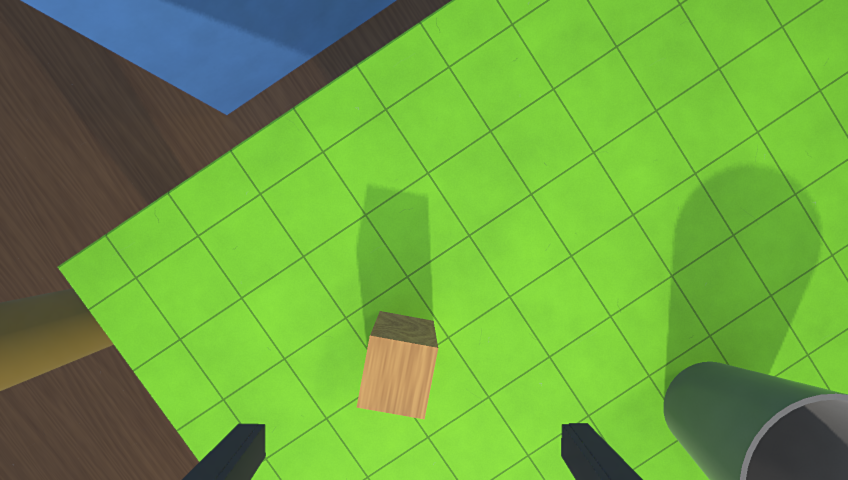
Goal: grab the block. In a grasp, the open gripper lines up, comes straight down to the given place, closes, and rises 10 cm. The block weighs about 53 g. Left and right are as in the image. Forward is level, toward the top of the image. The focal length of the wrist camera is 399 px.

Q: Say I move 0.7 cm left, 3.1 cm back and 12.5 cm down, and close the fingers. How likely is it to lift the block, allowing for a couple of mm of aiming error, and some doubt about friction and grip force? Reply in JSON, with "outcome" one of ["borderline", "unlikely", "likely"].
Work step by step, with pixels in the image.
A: Open fingertips: (331, 377) and (477, 377)
Their height above the table: 2.5 cm
Way in: clear.
The fingers overlap it by 3.4 cm from their tips.
Width at the pads: 3.8 cm
Once gripped, the pads press on it head-on.
Weight: about 53 g
Center of mass: (399, 359), 1.6 cm horizontally from the middle of where it's gripped
The pads can hold that.
Answer: {"outcome": "likely"}

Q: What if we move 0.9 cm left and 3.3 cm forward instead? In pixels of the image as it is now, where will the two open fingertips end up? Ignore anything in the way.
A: (233, 333) and (532, 334)

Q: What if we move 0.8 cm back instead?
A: (266, 466) and (560, 465)

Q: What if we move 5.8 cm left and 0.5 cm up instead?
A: (59, 452) and (373, 451)

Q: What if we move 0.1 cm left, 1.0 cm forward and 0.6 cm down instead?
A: (270, 400) and (552, 400)

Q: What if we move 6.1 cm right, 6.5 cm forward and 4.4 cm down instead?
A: (453, 226) and (671, 228)
